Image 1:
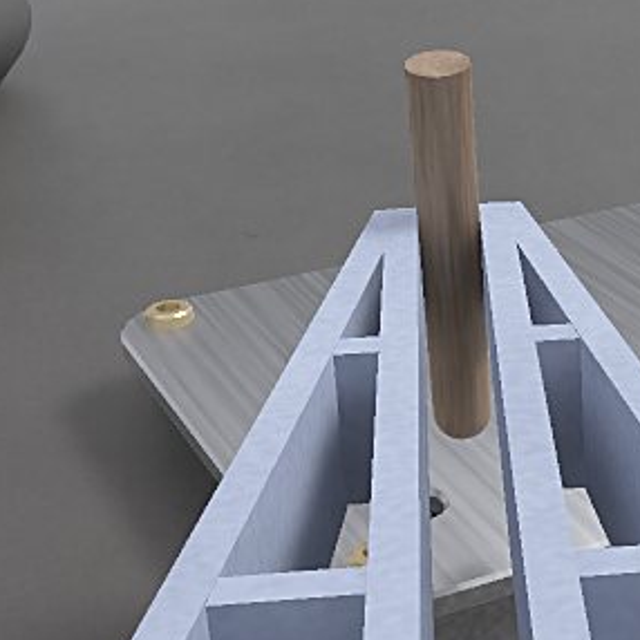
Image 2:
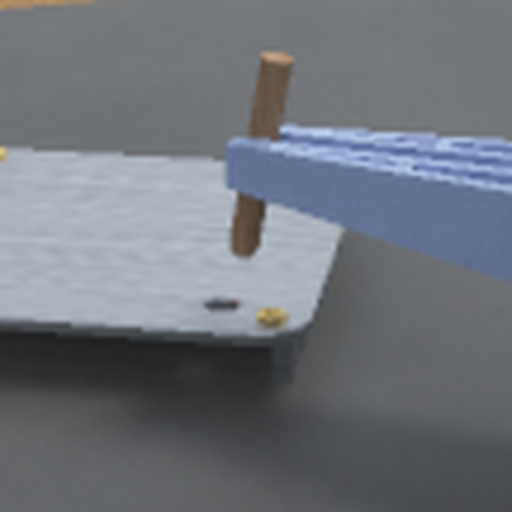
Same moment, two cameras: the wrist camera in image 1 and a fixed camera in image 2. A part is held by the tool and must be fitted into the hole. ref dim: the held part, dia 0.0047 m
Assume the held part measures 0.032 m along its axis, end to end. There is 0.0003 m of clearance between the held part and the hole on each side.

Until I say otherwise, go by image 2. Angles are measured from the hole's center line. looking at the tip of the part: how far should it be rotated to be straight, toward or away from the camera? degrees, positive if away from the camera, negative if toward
-4.8°

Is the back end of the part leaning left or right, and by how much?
Right, 7.6°

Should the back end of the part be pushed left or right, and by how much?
Left, 7.6°

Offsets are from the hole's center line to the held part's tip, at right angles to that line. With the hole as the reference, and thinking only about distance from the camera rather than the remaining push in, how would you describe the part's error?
Further from the camera than the target

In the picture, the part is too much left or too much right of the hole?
Too much right

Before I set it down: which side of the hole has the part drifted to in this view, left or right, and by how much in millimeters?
Right, 3 millimeters

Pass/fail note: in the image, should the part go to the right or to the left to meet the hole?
To the left
